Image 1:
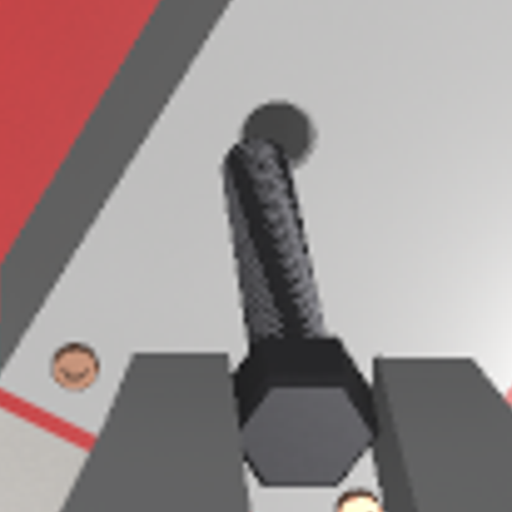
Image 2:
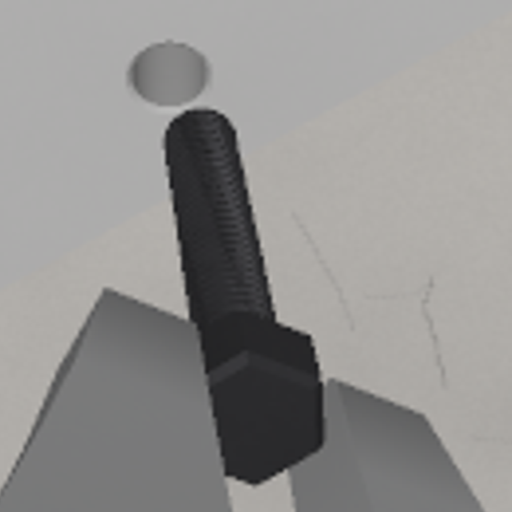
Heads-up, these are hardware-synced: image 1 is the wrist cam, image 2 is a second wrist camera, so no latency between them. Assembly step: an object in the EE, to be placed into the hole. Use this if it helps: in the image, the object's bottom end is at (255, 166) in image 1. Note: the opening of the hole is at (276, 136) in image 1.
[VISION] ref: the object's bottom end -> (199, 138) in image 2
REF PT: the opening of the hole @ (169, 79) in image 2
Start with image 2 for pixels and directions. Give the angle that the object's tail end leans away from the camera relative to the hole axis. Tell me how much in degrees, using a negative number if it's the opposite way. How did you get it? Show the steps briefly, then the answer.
If it were straight, the object would be seen about 35° from end-on
It's seen about 28° from end-on
Its tail end leans 35 - 28 = 7° nearer to the camera, so its tip points further from the camera
So: -7
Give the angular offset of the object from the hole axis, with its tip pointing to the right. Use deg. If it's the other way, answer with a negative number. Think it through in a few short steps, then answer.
Tip at (199, 138)
30 mm back along its center line: (237, 344)
If it were straight, that would be at (207, 384)
The difference has a component of 30.7 px to the right
At about 14.65 px/mm, that's 30.7 / 14.65 = 2.1 mm
Its tail end leans asin(2.1 / 30) = 4° that way, so its tip points to the left
So: -4
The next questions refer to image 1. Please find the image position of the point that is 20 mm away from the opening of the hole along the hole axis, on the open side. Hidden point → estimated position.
(303, 221)
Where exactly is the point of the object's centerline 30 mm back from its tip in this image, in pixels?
(290, 360)
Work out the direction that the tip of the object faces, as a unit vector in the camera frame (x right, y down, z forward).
[0.02, -0.47, 0.88]
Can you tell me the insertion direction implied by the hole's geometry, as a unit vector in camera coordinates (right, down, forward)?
[0.01, -0.35, 0.94]
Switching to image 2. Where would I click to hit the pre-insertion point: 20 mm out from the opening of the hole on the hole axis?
(171, 223)
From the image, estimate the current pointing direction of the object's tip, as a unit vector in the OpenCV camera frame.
[0.02, -0.47, 0.88]
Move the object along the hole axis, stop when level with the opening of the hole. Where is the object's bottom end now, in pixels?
(197, 89)
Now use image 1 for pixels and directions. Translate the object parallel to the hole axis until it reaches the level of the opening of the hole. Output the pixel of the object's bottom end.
(247, 138)
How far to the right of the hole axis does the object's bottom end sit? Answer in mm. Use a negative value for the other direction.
-2.5
